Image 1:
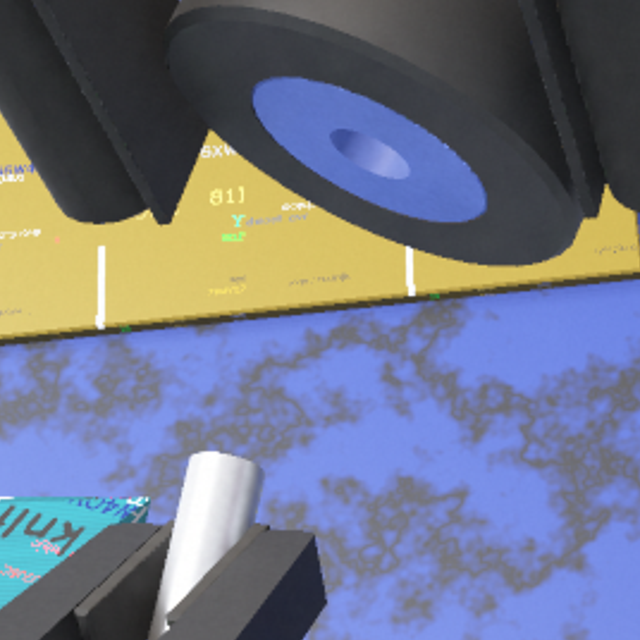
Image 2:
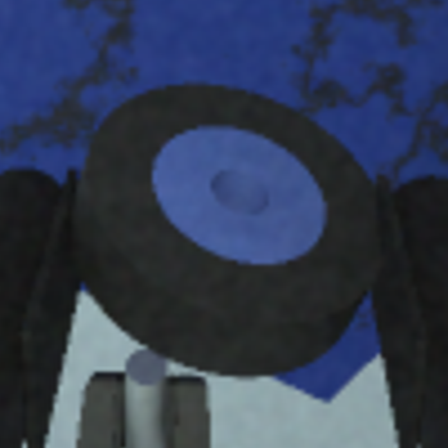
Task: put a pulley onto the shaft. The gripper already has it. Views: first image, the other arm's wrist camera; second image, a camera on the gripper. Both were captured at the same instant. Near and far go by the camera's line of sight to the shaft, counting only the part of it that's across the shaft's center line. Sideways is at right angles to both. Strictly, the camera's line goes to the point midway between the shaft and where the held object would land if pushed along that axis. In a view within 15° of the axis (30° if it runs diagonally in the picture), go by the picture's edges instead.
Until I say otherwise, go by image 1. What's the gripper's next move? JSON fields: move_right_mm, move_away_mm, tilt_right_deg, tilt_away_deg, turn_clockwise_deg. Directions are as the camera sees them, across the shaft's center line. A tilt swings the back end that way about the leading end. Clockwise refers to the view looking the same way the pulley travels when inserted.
{"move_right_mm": -6.0, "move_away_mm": 7.0, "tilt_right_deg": -12, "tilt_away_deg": 7, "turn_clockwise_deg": 0}
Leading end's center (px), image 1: [370, 154]
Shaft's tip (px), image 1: [227, 467]
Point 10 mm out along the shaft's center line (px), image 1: [251, 362]
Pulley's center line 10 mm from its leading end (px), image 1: [414, 61]
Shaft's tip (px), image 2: [147, 366]
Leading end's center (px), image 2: [214, 249]
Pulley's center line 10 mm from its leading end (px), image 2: [237, 197]
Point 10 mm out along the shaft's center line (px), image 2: [147, 322]
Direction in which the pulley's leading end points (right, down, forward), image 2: [-0.29, 0.77, 0.57]
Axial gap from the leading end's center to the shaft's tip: 29.2 mm
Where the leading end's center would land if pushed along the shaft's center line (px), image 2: [205, 388]
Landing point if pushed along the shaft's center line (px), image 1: [306, 455]
